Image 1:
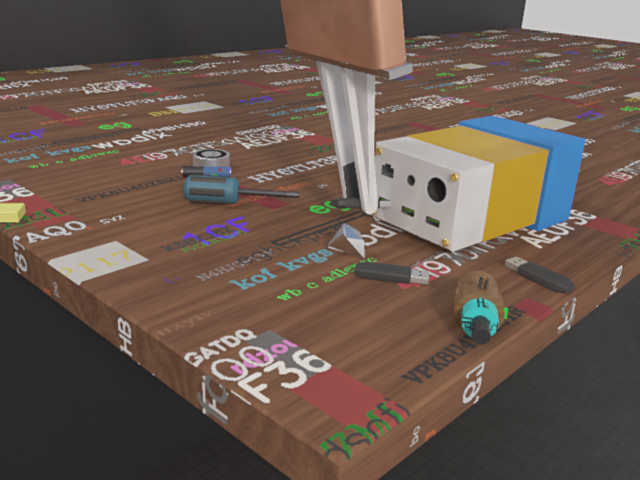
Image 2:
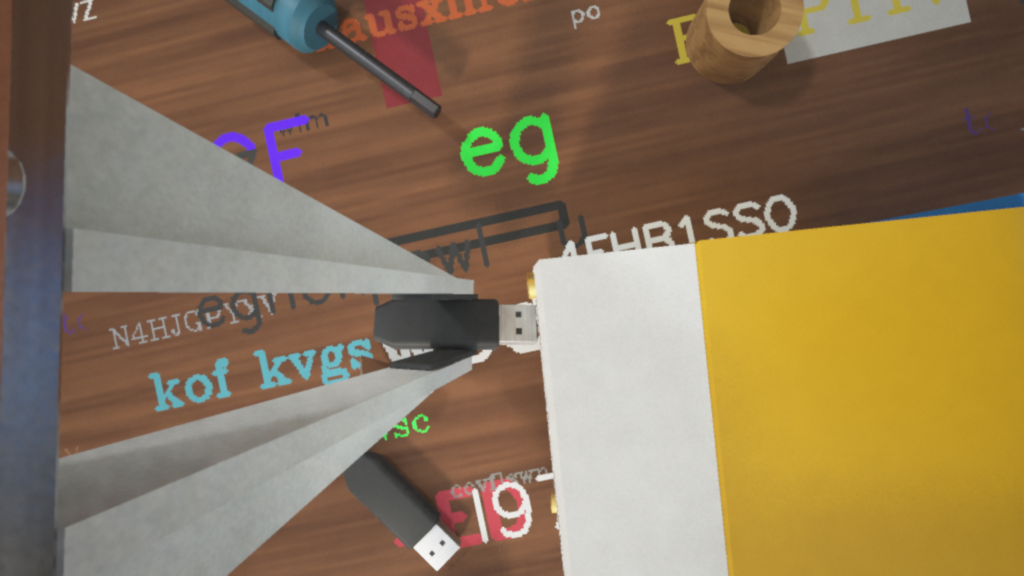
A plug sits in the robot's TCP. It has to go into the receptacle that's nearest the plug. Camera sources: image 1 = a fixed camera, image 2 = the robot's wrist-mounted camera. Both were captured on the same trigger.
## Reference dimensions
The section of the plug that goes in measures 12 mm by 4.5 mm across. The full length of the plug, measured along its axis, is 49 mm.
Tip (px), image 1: (385, 204)
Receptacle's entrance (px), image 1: (384, 201)
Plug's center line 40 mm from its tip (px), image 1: (344, 203)
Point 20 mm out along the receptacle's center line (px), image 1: (365, 206)
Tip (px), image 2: (535, 324)
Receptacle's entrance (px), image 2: (537, 317)
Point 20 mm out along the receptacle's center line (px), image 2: (474, 324)
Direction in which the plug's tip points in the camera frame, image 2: [0.99, 0.02, 0.13]
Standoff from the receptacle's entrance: 1 mm
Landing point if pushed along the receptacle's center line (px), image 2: (538, 324)
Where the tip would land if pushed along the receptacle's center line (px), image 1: (386, 203)

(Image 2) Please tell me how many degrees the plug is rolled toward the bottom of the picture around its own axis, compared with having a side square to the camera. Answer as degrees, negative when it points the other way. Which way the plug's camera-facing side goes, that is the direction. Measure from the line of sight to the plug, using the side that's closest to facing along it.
-14

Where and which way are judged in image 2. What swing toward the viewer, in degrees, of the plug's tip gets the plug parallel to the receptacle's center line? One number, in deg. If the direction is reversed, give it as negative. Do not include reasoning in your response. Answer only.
+11

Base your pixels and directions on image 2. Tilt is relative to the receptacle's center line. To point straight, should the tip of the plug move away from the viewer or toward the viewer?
toward

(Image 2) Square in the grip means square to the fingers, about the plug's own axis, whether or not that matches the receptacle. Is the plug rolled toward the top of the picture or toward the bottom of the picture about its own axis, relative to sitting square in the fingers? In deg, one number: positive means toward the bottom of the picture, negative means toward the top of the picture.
-18

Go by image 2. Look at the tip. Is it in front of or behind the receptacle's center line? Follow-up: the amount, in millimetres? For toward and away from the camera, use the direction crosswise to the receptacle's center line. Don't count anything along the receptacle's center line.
Behind, 1 mm

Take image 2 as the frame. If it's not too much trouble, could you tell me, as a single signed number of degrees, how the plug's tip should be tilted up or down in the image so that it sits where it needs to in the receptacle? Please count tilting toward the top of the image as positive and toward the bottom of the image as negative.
+6°

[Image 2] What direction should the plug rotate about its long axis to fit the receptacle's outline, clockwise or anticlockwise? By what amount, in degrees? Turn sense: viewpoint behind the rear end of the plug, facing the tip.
Clockwise, 18°

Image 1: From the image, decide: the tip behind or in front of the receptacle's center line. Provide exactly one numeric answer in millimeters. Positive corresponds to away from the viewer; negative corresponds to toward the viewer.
-1

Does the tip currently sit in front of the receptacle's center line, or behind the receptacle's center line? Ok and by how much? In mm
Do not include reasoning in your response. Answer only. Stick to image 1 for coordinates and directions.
In front, 1 mm
